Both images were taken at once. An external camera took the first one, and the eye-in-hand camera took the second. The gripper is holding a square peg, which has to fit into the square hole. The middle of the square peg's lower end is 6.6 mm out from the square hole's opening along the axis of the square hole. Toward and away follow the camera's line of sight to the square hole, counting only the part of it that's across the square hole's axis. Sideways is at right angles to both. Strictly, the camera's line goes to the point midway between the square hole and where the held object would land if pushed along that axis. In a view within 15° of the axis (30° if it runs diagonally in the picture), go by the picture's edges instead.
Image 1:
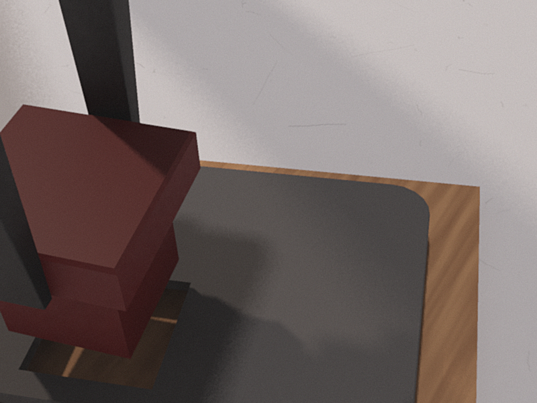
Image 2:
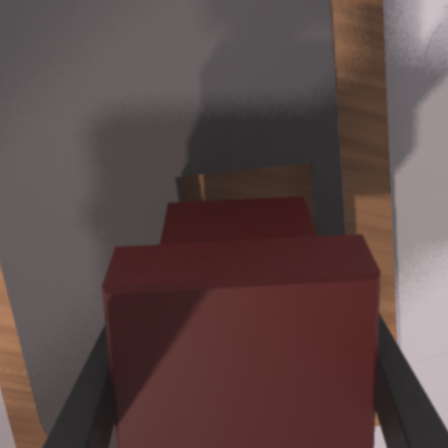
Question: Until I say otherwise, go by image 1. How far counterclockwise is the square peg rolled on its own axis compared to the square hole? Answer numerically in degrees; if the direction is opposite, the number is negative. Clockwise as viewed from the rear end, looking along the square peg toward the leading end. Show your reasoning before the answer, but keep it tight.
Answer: Across its leading end, its midline runs from (44, 285) to (152, 308)
Matched to the square hole, that would run from (42, 288) to (154, 304)
So it's rolled about 5° clockwise
Answer: -5
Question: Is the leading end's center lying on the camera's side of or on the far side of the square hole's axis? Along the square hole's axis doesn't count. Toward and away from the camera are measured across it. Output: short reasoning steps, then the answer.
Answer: Image 1: leading end at (97, 296), square hole at (108, 324)
Image 2: leading end at (237, 257), square hole at (250, 230)
Let g be the gap along the axis, d the offset away from image 1's camera, and s the offset to the right in image 1
s ≈ -0.8 mm
In image 1 it looks 8.4 mm out along the axis: 0.66 g + 0.75 d = 8.4
In image 2 it looks -4.0 mm across the axis (right is positive): -0.82 d - 0.57 s = -4.0
Solving: g = 6.6 mm, d = 5.4 mm
Answer: Far side
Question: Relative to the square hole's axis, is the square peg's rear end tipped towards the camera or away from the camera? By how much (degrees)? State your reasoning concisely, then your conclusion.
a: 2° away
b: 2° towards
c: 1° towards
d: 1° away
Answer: If it were straight, the square peg would be seen about 43° from end-on
It's seen about 41° from end-on
Its rear end leans 43 - 41 = 2° towards the camera, so its leading end points away from the camera
Answer: b
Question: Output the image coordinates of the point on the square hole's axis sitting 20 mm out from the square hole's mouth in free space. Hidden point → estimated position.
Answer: (95, 277)
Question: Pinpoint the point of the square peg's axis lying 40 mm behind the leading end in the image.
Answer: (68, 195)
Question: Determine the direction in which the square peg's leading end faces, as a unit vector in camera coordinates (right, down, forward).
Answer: [0.03, 0.72, 0.69]
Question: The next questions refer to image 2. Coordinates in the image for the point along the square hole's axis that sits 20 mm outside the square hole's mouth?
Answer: (253, 275)
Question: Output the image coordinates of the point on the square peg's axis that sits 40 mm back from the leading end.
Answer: (244, 373)
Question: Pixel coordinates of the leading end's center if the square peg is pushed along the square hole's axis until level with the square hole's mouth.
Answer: (237, 243)
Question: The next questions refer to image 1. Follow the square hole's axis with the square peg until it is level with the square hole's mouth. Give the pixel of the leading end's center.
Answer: (101, 311)
